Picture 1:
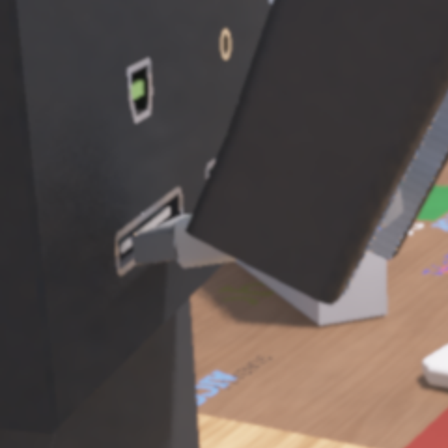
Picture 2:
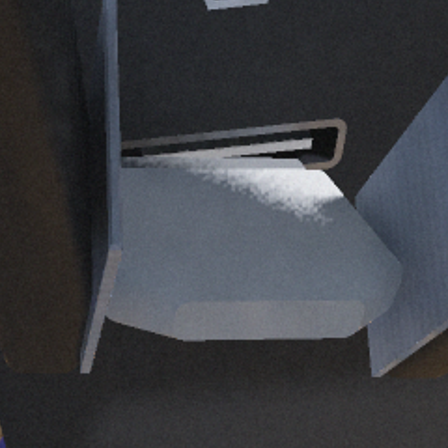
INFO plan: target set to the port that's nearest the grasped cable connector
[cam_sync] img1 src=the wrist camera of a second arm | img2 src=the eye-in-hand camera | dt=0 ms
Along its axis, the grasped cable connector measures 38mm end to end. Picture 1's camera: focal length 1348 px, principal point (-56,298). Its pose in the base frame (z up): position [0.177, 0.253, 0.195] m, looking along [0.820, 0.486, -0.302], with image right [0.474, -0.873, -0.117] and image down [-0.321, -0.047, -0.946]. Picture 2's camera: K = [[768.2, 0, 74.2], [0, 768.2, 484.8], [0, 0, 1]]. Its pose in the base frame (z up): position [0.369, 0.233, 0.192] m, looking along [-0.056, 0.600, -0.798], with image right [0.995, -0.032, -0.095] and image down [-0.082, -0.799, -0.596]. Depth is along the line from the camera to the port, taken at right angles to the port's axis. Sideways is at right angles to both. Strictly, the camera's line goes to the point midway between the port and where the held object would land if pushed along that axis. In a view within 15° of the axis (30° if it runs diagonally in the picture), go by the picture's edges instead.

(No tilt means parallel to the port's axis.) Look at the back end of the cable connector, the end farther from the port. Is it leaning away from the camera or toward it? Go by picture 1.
Away
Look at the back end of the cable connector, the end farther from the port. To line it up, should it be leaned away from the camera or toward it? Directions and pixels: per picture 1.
Toward it
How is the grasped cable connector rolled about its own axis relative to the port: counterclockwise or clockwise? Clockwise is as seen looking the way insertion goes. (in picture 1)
Clockwise
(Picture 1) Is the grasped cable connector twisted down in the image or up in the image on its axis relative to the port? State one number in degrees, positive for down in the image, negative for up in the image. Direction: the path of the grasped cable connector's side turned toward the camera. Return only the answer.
-8.8
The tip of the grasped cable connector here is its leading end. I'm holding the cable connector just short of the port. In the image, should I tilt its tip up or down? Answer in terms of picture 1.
Up
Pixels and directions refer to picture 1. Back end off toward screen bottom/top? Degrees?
Toward screen top, 9.6°
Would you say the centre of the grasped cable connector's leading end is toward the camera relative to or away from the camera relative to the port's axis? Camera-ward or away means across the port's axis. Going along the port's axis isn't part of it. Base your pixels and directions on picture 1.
Toward
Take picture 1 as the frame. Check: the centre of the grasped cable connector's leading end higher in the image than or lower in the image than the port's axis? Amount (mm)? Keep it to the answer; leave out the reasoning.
Lower, 1.7 mm
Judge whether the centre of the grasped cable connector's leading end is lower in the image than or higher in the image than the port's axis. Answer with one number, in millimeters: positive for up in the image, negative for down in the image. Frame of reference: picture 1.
-1.7
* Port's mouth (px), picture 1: (150,229)
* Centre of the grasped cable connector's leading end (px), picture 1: (159,239)
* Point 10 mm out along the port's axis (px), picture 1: (206,230)
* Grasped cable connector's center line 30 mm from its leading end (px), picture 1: (340,212)
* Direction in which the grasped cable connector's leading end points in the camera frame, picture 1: [-0.88, 0.12, 0.45]
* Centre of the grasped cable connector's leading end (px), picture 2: (192,173)
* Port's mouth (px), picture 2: (227,155)
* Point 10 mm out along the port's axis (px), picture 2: (238,195)
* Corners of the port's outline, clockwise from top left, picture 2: (119,149), (339,125), (333,161), (120,183)
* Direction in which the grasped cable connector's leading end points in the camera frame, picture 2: [-0.10, -0.69, 0.72]
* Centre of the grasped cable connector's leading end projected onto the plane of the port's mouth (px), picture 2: (188,159)
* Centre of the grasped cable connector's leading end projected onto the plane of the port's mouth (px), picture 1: (139,238)
